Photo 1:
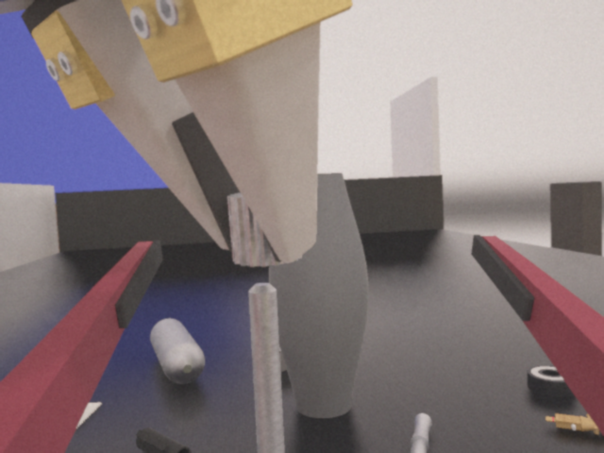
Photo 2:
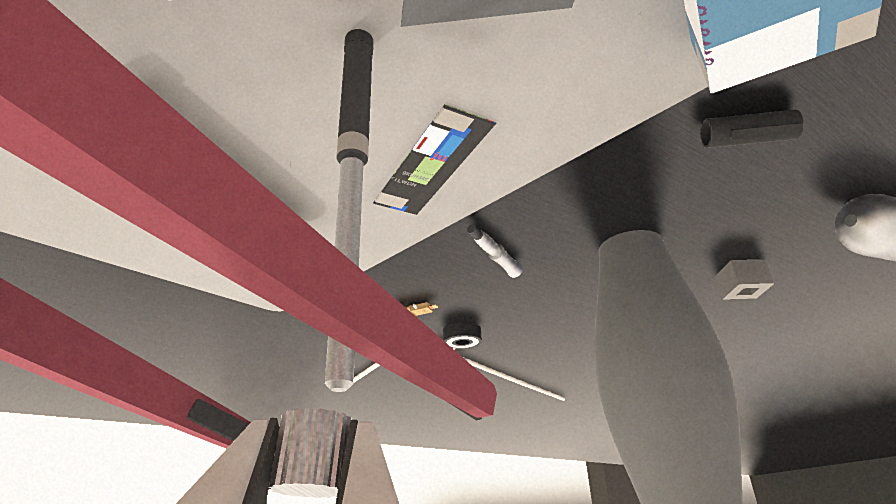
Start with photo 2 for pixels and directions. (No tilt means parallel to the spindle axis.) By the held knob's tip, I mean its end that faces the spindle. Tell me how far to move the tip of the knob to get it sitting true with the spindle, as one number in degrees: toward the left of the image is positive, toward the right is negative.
4.0°
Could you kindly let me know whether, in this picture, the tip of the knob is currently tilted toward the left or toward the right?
The tip is tilted toward the right.
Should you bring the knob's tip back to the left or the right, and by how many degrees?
The left, 4.0°
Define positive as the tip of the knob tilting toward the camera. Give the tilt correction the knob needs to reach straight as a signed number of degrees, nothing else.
3.5
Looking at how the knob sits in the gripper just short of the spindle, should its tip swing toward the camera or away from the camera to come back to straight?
Its tip should swing 3.5° toward the camera.
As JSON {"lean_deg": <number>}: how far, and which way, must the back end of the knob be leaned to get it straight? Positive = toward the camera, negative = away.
{"lean_deg": -3.5}
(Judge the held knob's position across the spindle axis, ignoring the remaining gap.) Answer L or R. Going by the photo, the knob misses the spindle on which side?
L
